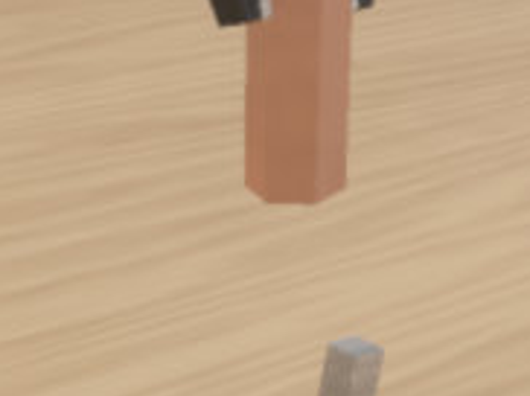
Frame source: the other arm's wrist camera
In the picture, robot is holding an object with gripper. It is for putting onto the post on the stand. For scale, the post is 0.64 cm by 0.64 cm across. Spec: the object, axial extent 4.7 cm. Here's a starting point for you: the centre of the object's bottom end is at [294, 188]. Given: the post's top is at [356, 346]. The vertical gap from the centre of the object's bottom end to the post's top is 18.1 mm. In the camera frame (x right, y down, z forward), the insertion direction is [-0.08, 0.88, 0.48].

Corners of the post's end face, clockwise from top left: [326, 342], [356, 335], [386, 350], [356, 358]
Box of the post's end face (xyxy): [326, 335, 386, 358]
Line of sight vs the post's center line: 67°
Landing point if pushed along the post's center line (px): [276, 295]
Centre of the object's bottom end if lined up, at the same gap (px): [378, 234]
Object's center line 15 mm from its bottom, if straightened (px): [311, 94]

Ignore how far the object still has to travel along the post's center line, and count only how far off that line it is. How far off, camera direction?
15.4 mm too far from the camera.

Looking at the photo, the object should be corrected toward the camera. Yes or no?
Yes

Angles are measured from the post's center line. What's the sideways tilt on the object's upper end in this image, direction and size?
Left, 8°

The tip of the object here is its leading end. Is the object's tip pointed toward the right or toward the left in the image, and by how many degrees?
Toward the right, 8°

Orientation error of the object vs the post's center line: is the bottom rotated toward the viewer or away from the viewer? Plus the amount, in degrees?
3° away

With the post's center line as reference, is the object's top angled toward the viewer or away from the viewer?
Toward

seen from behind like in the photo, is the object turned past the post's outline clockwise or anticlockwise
anticlockwise

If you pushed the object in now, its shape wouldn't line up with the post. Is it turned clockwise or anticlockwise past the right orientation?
It's turned anticlockwise past it.
